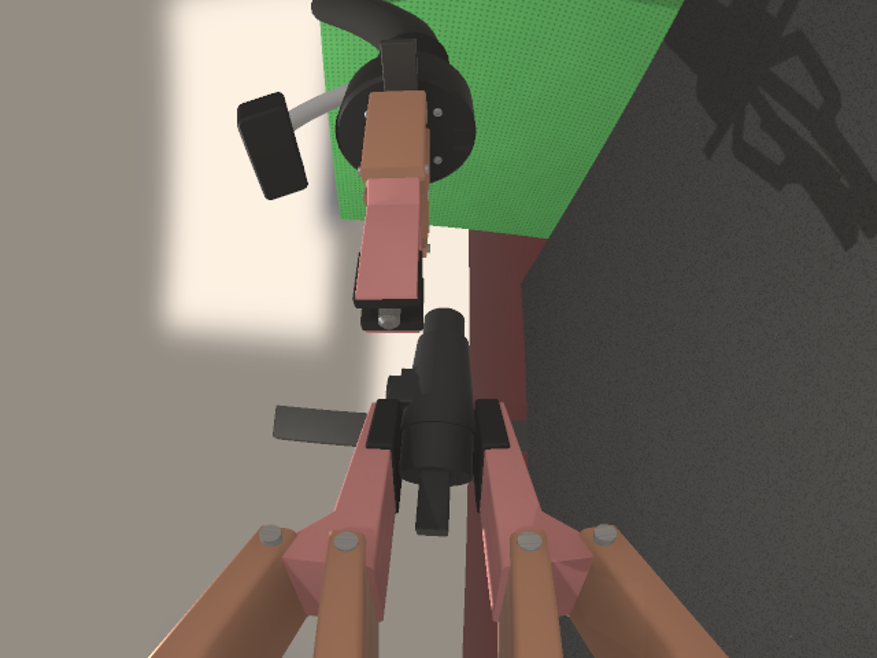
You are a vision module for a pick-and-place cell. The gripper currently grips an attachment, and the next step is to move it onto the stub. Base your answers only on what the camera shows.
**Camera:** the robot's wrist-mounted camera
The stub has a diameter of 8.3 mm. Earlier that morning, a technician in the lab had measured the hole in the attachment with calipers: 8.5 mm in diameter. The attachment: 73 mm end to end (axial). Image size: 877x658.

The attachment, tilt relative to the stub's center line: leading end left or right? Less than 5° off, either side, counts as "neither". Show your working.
Leading end at [444, 319]
50 mm back along its center line: [436, 455]
If it were straight, that would be at [446, 454]
The difference has a component of 9.2 px left
At about 3.41 px/mm, that's 9.2 / 3.41 = 2.7 mm
Its tail end leans asin(2.7 / 50) = 3° that way, so its leading end points right
=> neither
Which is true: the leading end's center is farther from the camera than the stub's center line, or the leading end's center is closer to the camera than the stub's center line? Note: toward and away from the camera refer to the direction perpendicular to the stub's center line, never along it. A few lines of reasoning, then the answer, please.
Leading end at [444, 319], stub at [388, 325]
Gap along the axis ≈ 2.9 mm
Pushed straight on, it lands at [444, 313]
Its miss has a component of 14.2 px closer to the camera
Scale that way ≈ 1.69 px/mm
Offset = 14.2 / 1.69 = 8.4 mm
=> closer
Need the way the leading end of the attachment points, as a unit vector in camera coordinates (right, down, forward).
[0.05, -0.81, 0.59]
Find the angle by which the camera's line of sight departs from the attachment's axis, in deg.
53
